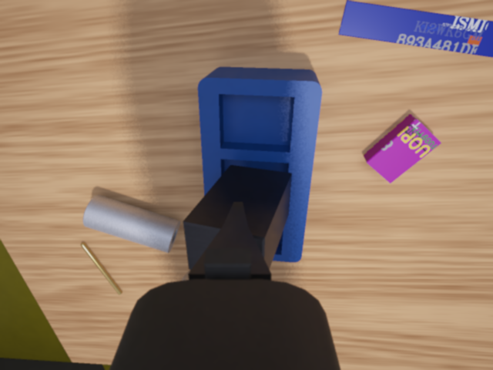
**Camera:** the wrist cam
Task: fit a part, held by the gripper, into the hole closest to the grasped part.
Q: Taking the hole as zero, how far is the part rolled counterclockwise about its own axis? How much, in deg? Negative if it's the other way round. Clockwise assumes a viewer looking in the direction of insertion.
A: 0.7

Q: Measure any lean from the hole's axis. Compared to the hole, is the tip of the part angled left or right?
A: Right.

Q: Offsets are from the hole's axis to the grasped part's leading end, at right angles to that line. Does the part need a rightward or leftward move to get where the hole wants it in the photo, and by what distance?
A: Leftward, 4.7 mm

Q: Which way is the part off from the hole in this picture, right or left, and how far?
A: Right, 4.7 mm

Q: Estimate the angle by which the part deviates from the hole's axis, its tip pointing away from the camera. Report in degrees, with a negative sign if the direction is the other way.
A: -1.7

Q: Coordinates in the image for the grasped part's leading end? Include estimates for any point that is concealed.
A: [260, 188]

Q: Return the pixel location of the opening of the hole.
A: [253, 184]

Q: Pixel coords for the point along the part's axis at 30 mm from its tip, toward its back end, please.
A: [246, 214]

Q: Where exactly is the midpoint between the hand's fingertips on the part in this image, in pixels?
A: [238, 229]

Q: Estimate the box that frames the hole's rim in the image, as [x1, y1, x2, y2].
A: [220, 158, 289, 208]

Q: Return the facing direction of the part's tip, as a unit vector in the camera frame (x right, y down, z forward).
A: [0.30, -0.46, 0.84]

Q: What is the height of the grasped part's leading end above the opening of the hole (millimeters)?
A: 4.9 mm

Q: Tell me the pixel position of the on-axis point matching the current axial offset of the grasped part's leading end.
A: [253, 188]

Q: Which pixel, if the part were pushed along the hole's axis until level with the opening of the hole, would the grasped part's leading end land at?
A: [261, 185]
